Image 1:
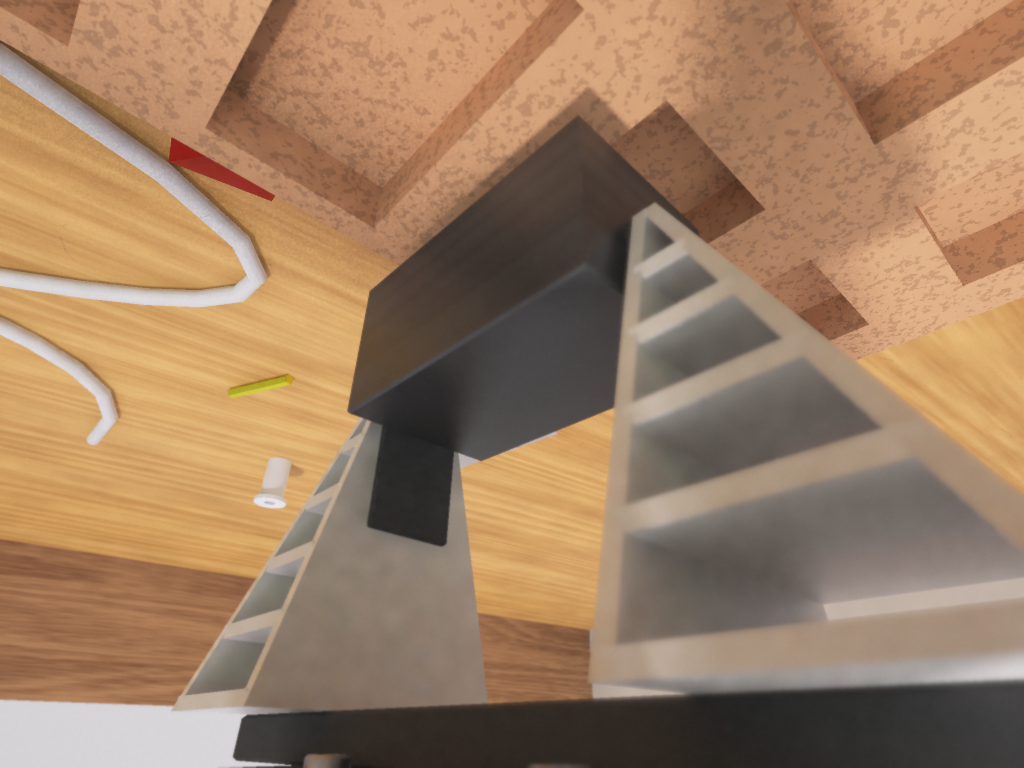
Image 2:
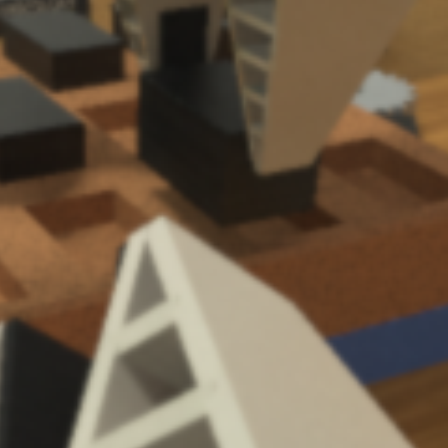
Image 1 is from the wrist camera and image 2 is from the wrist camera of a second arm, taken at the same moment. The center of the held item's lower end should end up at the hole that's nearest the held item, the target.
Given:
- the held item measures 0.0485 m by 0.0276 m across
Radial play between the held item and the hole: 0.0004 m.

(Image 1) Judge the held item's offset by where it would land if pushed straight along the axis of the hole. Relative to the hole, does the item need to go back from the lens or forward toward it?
Back from the lens, 7 mm.
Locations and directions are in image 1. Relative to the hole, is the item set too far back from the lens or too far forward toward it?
Too far forward toward the lens, 7 mm.
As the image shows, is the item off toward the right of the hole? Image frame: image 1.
No
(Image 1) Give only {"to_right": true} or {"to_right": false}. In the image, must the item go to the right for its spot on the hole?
{"to_right": true}
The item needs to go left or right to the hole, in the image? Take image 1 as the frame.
Right
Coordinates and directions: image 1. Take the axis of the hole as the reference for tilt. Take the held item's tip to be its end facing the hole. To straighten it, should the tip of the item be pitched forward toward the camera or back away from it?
The tip should be pitched back away from the camera.
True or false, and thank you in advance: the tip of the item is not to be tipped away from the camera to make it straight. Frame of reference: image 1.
False
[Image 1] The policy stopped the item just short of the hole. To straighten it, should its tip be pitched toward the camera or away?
Its tip should be pitched away from the camera.
